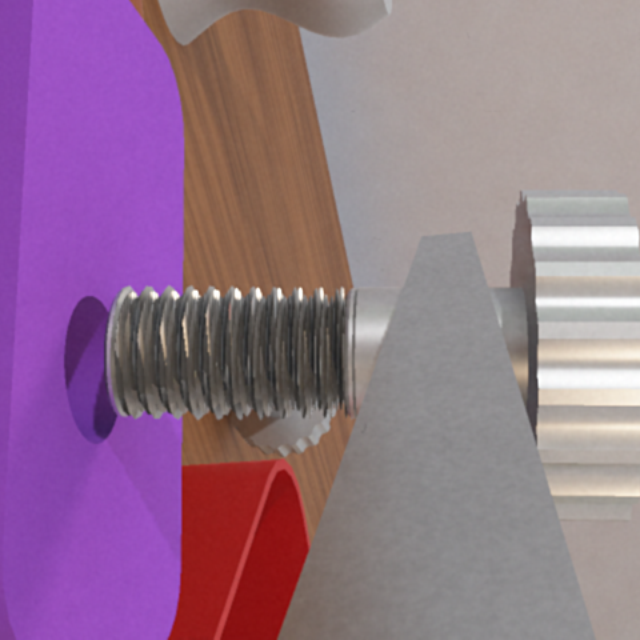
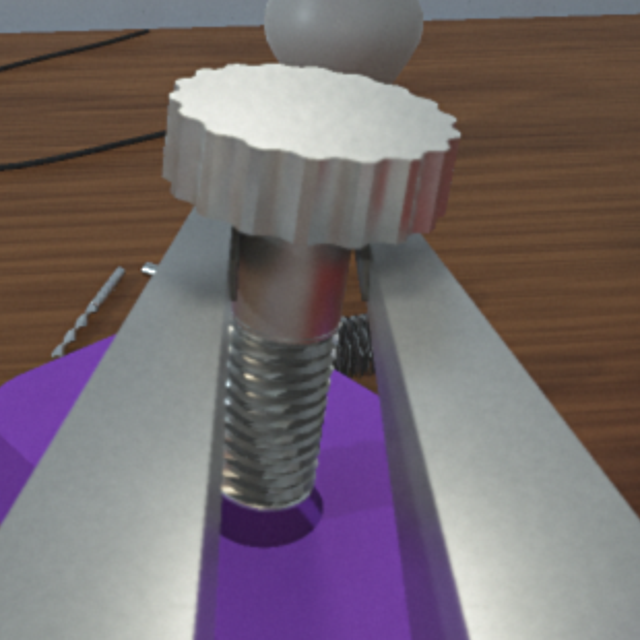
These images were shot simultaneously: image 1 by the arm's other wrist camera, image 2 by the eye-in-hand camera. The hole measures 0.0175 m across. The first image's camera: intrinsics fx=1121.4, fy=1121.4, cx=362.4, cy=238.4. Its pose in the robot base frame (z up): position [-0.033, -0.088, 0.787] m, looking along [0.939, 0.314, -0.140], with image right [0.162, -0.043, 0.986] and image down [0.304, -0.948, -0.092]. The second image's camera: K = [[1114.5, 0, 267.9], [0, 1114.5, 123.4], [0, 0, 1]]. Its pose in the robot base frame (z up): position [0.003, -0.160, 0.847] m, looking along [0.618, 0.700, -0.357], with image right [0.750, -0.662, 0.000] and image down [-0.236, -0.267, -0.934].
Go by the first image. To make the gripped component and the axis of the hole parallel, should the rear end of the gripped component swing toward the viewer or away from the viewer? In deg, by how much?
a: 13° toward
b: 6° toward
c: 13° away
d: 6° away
b
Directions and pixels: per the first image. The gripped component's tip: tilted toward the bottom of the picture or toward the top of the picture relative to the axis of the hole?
up
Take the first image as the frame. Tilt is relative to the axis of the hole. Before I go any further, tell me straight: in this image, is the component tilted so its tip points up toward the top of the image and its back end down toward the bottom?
Yes
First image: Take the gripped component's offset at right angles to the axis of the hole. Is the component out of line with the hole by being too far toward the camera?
No
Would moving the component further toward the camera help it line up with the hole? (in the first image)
Yes
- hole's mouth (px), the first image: (94, 369)
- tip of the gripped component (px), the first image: (120, 352)
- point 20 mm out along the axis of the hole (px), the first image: (259, 356)
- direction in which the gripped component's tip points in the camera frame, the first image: [-1.00, 0.00, 0.05]
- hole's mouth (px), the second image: (264, 505)
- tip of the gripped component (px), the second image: (261, 479)
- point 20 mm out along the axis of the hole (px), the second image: (264, 390)
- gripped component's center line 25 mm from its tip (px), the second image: (282, 332)
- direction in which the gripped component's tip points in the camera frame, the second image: [-0.12, 0.94, 0.32]
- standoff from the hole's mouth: 2.7 mm
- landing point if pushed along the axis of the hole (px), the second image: (261, 494)
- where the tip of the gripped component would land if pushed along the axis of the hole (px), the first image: (99, 353)
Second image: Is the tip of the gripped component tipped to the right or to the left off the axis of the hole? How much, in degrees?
7° left
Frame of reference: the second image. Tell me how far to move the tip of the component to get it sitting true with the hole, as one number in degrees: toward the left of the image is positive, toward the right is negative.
-7°
